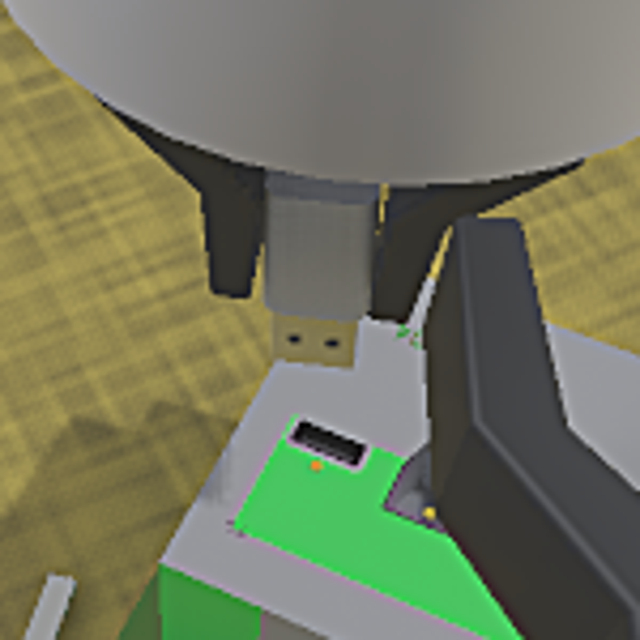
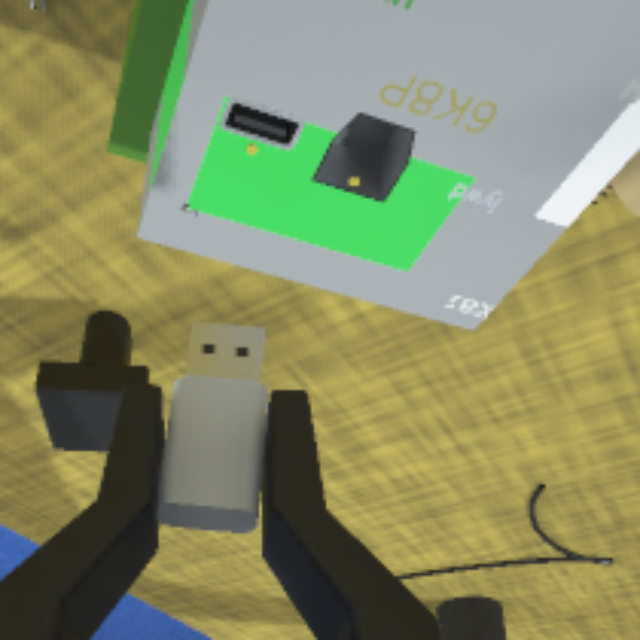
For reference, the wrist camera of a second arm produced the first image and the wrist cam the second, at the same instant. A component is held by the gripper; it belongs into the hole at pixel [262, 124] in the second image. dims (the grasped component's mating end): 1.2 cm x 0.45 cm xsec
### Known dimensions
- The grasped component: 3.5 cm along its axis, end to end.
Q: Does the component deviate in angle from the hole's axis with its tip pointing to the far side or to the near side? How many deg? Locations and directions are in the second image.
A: 1° to the far side
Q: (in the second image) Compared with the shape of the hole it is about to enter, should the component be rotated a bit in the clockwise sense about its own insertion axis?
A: Yes
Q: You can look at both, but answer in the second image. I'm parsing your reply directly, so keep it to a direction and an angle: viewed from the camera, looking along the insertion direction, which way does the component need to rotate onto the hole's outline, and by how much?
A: clockwise 16°
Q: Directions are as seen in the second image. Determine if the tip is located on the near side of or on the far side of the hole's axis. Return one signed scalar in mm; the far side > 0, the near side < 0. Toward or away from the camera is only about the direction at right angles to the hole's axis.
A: 10.7
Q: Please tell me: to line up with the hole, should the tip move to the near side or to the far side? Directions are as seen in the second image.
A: near side
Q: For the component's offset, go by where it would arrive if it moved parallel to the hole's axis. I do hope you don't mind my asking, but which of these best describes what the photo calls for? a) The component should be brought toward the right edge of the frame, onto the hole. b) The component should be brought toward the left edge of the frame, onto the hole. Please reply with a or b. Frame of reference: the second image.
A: a
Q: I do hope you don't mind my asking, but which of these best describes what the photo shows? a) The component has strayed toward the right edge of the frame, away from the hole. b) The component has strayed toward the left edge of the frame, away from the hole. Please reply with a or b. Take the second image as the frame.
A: b
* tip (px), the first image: [314, 353]
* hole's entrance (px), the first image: [328, 443]
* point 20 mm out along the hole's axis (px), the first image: [338, 374]
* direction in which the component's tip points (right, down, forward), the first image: [0.04, 0.60, 0.80]
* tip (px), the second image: [227, 332]
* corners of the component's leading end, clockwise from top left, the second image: [191, 320], [265, 326], [263, 345], [191, 339]
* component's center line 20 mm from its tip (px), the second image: [216, 433]
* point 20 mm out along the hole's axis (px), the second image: [259, 202]
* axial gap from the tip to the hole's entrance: 38.7 mm
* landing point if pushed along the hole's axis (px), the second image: [237, 174]
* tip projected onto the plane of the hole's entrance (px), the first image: [297, 493]
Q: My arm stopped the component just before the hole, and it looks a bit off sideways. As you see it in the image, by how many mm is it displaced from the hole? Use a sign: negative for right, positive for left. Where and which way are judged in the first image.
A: +4.1 mm
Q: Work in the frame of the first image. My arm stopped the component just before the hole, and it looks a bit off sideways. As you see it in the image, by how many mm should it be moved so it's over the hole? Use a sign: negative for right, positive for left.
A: -4.1 mm
